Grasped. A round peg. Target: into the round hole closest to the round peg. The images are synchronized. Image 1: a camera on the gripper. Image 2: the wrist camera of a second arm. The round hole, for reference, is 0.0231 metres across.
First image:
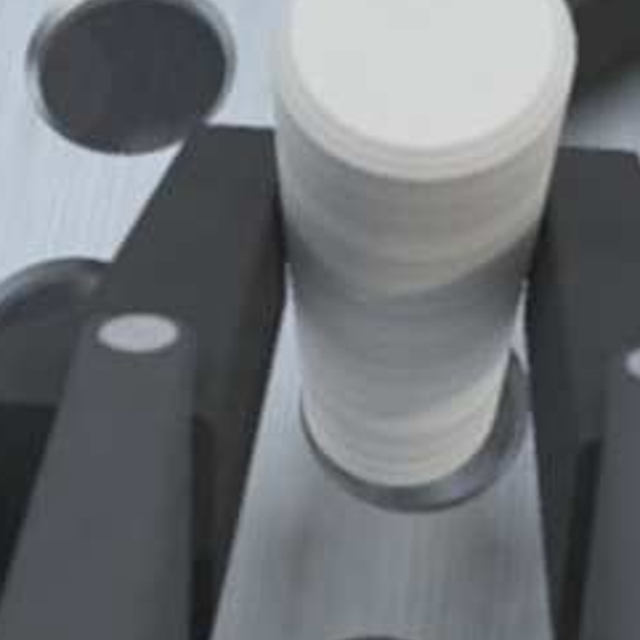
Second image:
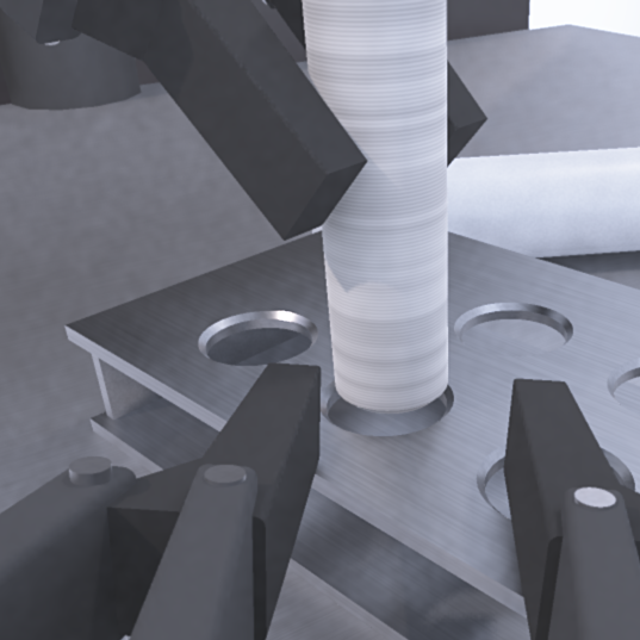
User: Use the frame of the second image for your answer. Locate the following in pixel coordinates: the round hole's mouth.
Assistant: (386,398)
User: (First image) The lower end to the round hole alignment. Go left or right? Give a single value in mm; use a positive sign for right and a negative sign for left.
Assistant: 2
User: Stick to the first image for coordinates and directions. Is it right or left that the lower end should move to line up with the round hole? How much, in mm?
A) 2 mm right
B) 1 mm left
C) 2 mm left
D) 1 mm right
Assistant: A
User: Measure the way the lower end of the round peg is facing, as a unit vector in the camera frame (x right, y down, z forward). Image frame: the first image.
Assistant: [-0.03, 0.42, 0.91]
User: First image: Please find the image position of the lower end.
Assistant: (399,397)
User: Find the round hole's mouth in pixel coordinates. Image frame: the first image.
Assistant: (415,401)
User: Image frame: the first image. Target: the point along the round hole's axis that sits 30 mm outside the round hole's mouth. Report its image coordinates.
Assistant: (424,297)
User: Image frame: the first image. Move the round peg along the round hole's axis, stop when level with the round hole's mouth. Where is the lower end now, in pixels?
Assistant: (398,400)
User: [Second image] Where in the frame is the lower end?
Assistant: (392,388)
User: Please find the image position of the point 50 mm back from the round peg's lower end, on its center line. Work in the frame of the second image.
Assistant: (379,117)
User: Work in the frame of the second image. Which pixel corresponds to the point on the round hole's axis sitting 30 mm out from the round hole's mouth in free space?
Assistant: (379,248)
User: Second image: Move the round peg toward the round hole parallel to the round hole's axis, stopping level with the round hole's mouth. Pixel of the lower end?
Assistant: (392,394)
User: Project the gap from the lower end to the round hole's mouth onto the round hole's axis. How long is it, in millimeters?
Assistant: 1 mm
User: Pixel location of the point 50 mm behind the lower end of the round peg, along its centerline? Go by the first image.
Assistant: (411,197)
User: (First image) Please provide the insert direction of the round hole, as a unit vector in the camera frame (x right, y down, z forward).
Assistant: [-0.03, 0.42, 0.91]
